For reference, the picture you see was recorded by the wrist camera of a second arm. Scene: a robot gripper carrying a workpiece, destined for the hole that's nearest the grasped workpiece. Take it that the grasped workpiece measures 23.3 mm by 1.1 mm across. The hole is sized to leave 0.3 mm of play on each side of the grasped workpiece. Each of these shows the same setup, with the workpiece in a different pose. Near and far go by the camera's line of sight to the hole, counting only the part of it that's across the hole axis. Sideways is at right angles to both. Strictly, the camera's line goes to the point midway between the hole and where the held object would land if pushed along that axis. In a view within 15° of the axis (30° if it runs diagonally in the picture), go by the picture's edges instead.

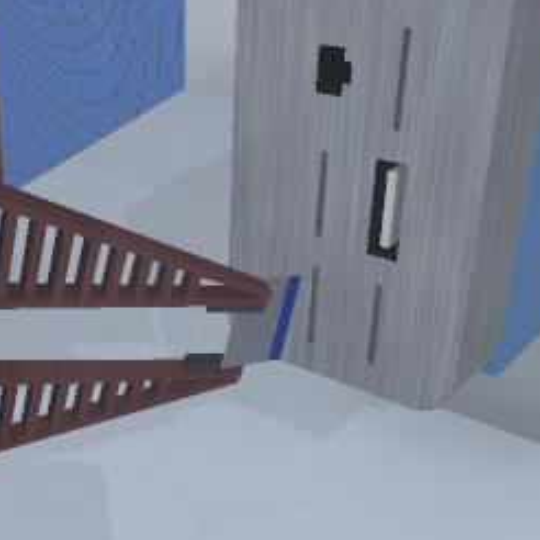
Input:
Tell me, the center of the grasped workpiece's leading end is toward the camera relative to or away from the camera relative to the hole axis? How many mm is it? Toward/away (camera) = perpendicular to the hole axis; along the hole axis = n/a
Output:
0 mm
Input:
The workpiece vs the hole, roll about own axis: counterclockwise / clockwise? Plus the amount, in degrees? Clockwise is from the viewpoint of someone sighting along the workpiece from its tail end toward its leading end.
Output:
clockwise, 1 deg
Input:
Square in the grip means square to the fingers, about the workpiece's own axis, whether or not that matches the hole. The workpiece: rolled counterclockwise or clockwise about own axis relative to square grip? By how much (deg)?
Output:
counterclockwise, 17 deg
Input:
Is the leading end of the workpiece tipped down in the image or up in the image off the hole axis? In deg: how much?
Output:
down, 13 deg
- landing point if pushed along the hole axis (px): (312, 305)

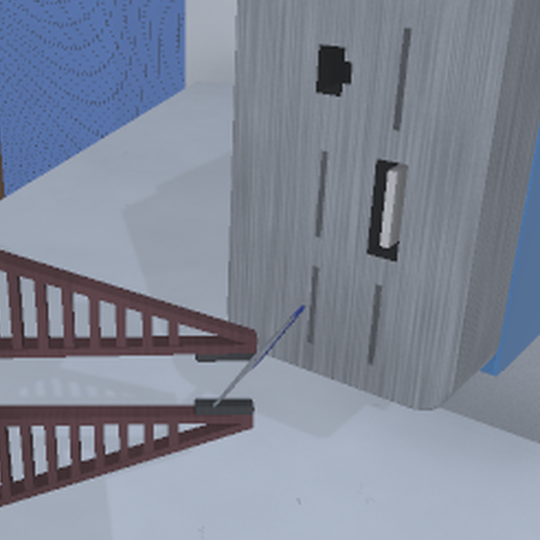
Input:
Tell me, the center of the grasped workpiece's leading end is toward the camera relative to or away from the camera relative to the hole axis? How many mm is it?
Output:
away, 4 mm
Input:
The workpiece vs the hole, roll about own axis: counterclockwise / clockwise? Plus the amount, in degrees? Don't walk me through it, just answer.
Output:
clockwise, 31 deg
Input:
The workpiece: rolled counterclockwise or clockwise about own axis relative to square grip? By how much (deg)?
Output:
clockwise, 31 deg
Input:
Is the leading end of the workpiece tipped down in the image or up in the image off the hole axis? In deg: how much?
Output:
up, 6 deg
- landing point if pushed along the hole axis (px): (303, 315)

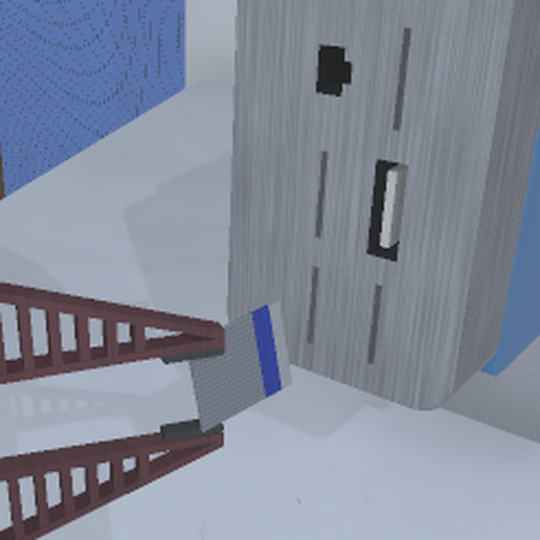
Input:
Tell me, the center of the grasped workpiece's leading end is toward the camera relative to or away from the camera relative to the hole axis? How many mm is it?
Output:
toward, 4 mm
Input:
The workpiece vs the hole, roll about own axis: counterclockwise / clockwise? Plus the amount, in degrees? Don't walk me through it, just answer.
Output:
counterclockwise, 14 deg
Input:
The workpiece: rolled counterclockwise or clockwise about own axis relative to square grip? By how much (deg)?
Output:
counterclockwise, 14 deg
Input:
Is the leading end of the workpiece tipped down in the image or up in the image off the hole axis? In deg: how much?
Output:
down, 6 deg
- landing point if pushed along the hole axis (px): (329, 310)

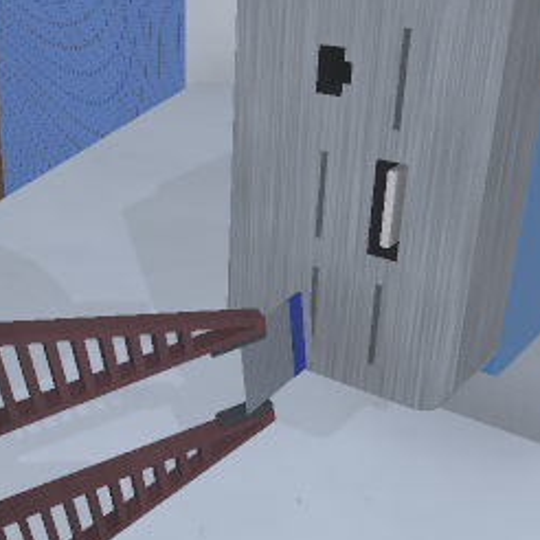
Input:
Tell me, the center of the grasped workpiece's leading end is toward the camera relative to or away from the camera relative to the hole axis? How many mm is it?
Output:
away, 3 mm
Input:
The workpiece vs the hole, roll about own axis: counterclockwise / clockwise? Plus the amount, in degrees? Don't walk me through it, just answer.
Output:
counterclockwise, 7 deg
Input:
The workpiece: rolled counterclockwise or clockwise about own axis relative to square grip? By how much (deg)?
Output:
counterclockwise, 7 deg
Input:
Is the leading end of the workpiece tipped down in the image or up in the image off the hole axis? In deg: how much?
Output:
up, 2 deg
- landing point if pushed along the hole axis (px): (313, 322)

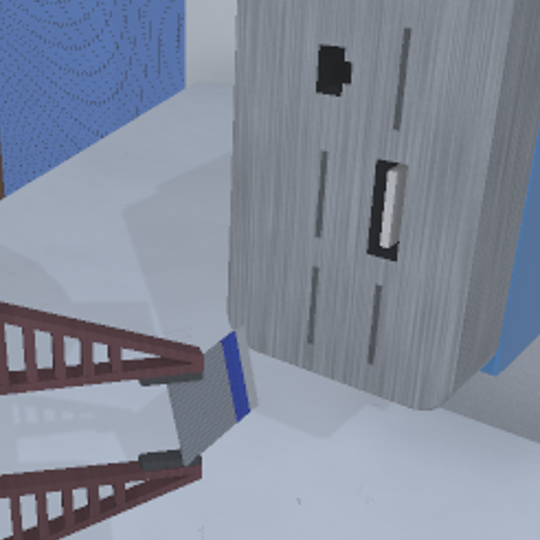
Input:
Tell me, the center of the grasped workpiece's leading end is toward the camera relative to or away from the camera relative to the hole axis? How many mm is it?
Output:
away, 4 mm
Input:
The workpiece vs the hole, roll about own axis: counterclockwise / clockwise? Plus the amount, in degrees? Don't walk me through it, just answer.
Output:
counterclockwise, 12 deg
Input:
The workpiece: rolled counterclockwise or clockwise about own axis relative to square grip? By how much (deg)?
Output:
counterclockwise, 12 deg
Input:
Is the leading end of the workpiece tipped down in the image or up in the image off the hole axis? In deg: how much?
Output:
up, 3 deg
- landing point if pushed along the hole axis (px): (310, 322)
